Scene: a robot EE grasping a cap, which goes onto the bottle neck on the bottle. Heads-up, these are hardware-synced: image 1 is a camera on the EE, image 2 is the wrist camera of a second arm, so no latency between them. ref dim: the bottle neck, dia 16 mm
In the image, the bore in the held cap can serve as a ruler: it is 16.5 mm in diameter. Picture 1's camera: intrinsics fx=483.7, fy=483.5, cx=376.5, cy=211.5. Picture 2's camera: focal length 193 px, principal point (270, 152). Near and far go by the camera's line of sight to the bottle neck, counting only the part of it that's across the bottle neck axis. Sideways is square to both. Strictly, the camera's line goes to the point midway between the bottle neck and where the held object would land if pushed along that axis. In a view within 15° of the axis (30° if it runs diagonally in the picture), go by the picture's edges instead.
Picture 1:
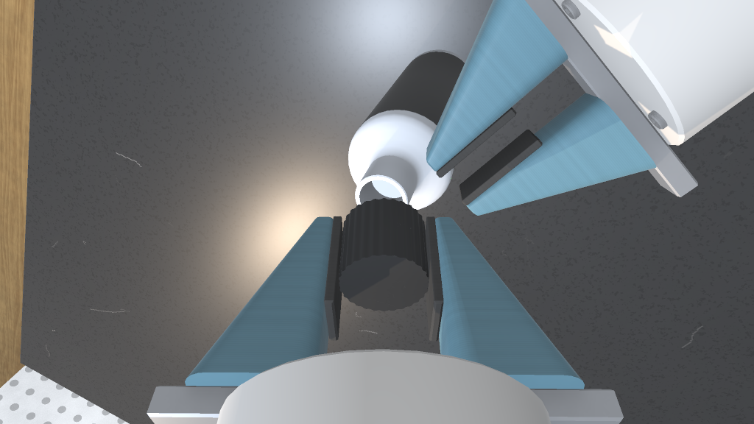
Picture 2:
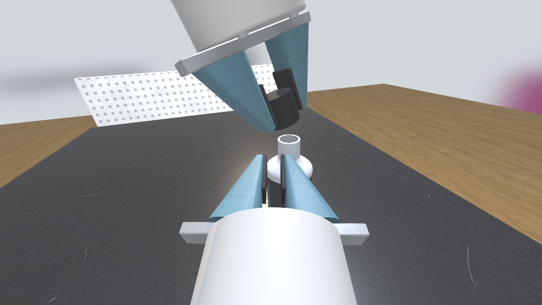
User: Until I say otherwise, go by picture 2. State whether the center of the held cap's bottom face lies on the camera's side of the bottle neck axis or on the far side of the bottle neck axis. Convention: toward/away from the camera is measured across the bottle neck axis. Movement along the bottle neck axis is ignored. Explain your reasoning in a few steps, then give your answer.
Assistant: Picture 2: leading end at (283, 121), bottle neck at (288, 138)
Picture 1: leading end at (384, 228), bottle neck at (380, 199)
Let g be the gap along the axis, d the offset away from picture 2's camera, and s the offset to the right in picture 2
s ≈ -3.3 mm
In picture 2 it looks 11.0 mm out along the axis: 0.91 g + 0.42 d + 0.01 s = 11.0
In picture 1 it looks 6.4 mm out along the axis: 0.56 g + 0.76 d - 0.34 s = 6.4
Solving: g = 13.5 mm, d = -3.0 mm
So: Camera's side

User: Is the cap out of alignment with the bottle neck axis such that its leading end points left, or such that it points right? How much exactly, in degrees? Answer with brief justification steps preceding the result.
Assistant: Leading end at (283, 121)
10 mm back along its center line: (278, 107)
If it were straight, that would be at (283, 106)
The difference has a component of 4.9 px left
At about 1.58 px/mm, that's 4.9 / 1.58 = 3.1 mm
Its back end leans asin(3.1 / 10) = 18° that way, so its leading end points right
So: Right, 18 degrees

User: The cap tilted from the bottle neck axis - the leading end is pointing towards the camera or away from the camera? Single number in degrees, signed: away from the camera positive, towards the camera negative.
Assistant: 3

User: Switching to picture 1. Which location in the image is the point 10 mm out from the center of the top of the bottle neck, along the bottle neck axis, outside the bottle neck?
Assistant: (371, 217)

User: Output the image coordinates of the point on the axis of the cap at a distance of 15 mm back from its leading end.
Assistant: (383, 272)

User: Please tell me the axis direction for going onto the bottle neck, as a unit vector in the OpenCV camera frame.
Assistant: [0.26, -0.52, 0.82]

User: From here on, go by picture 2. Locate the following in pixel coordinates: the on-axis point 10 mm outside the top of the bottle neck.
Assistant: (288, 125)

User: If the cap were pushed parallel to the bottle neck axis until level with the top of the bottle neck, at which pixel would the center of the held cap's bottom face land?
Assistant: (284, 140)

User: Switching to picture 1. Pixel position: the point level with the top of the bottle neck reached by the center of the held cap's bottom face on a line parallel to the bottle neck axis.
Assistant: (395, 203)

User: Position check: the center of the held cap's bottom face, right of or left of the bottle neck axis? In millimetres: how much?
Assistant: Right, 4.3 mm

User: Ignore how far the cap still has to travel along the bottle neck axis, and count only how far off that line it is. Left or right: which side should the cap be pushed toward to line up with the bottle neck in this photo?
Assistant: left
